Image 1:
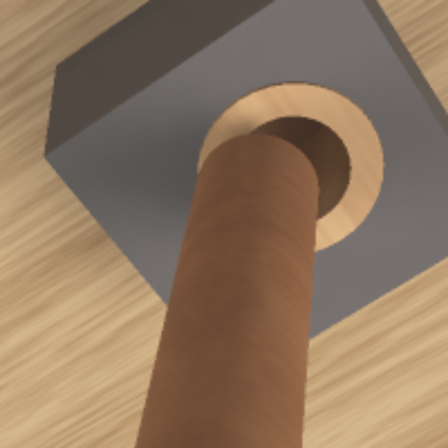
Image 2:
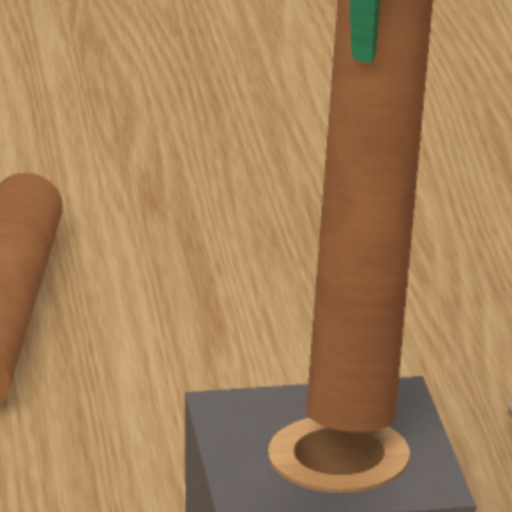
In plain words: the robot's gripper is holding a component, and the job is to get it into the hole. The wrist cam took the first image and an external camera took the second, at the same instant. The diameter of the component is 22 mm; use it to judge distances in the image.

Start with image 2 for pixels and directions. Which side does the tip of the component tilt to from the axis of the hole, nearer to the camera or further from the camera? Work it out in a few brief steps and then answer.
If it were straight, the component would be seen about 59° from end-on
It's seen about 67° from end-on
Its rear end leans 67 - 59 = 8° further from the camera, so its tip points nearer to the camera
Final answer: nearer
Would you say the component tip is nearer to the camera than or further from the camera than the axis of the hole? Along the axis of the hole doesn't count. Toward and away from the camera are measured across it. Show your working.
Image 2: tip at (350, 413), hole at (339, 451)
Image 1: tip at (257, 190), hole at (291, 173)
Let g be the gap along the axis, d the offset away from image 2's camera, and s the offset to the right in image 2
s ≈ 2.6 mm
In image 2 it looks 9.3 mm out along the axis: 0.85 g + 0.52 d = 9.3
In image 1 it looks -6.5 mm across the axis (right is positive): -0.98 d - 0.18 s = -6.5
Solving: g = 7.2 mm, d = 6.2 mm
Final answer: further
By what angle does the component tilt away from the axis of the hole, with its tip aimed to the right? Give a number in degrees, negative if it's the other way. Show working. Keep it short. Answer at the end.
Tip at (350, 413)
50 mm back along its center line: (367, 221)
If it were straight, that would be at (356, 231)
The difference has a component of 10.0 px to the right
At about 4.22 px/mm, that's 10.0 / 4.22 = 2.4 mm
Its rear end leans asin(2.4 / 50) = 3° that way, so its tip points to the left
Final answer: -3
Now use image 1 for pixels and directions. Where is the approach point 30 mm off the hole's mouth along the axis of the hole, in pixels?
(307, 250)
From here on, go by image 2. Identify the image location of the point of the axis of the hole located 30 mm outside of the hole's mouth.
(342, 343)
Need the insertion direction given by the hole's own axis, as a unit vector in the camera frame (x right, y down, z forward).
[-0.05, 0.87, 0.49]
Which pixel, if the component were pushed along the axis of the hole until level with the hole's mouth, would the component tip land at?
(350, 438)
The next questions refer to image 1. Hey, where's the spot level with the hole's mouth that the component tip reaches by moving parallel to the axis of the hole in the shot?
(254, 173)
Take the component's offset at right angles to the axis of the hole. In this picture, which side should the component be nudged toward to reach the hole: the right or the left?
It should be nudged toward the right.
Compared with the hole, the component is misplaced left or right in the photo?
Left
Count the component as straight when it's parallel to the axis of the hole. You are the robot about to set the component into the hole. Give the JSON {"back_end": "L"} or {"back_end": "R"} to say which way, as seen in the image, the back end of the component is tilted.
{"back_end": "L"}
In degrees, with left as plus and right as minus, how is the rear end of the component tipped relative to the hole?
+8°
